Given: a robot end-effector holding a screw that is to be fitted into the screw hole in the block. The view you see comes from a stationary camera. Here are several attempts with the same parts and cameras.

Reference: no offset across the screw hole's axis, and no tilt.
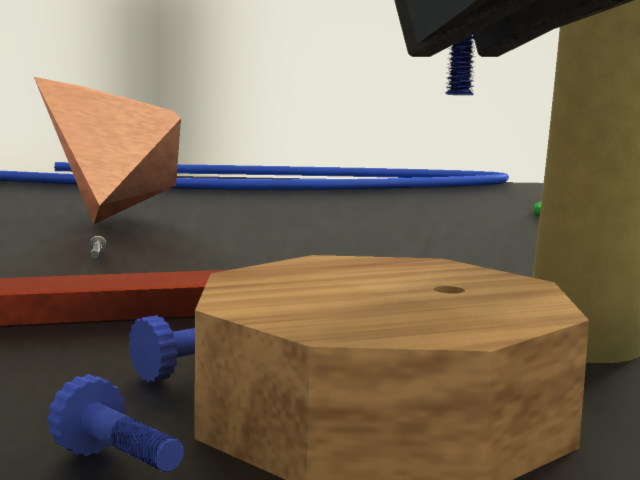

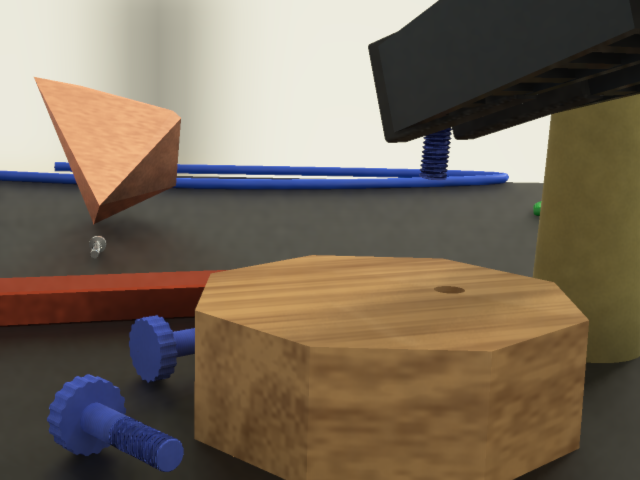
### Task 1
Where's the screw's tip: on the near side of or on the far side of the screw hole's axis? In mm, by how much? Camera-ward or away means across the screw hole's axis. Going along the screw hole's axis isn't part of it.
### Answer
Far side, 3.9 mm
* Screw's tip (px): (432, 177)

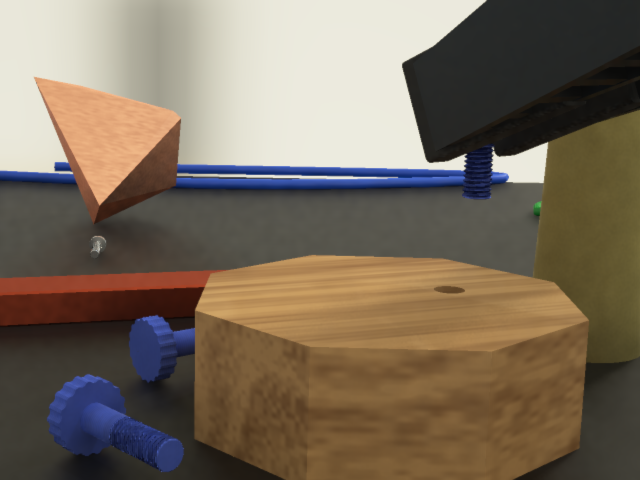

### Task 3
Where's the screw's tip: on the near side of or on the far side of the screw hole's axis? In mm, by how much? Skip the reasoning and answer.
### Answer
Near side, 4.4 mm
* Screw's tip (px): (476, 197)

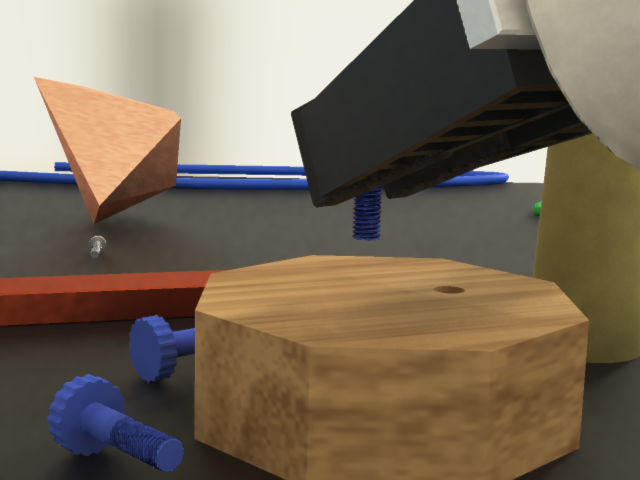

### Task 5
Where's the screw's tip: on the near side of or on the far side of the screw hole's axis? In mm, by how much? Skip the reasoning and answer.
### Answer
Far side, 0.8 mm
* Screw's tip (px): (366, 238)

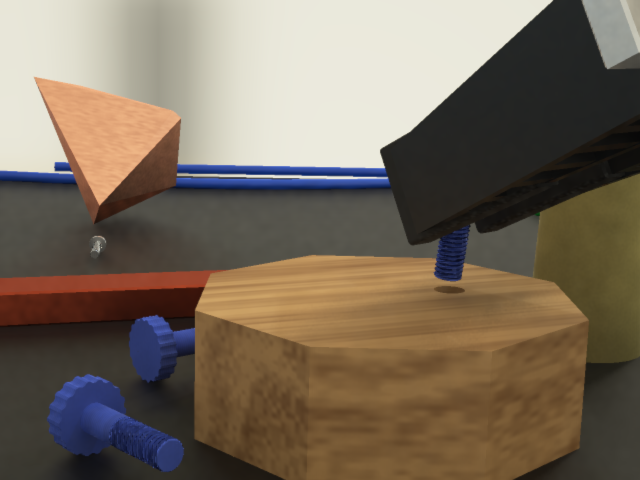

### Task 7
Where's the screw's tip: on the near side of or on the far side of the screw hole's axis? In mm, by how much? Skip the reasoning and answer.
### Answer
Near side, 2.0 mm
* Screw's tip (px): (447, 276)

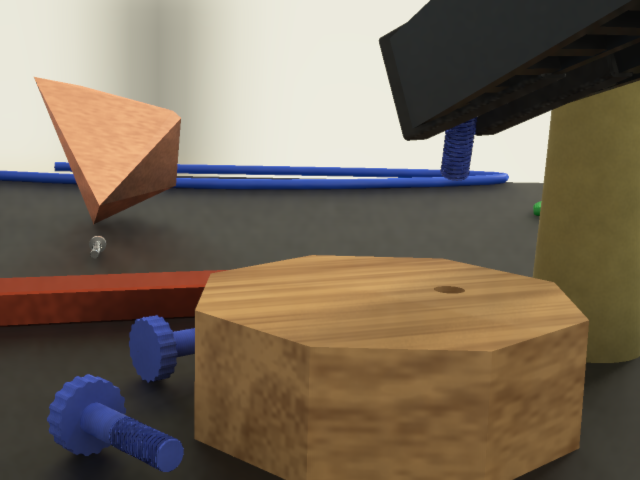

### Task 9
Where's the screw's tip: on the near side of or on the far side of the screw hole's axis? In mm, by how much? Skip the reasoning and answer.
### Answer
Near side, 2.7 mm
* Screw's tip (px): (454, 173)

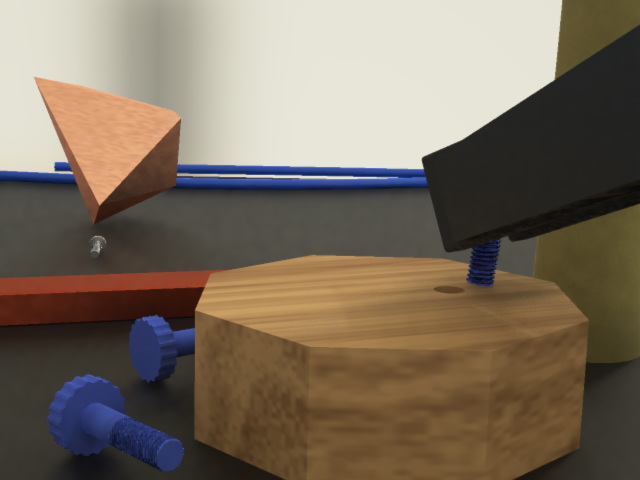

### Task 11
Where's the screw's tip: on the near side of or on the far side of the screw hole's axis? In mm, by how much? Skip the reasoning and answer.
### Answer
Far side, 3.7 mm
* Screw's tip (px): (479, 283)
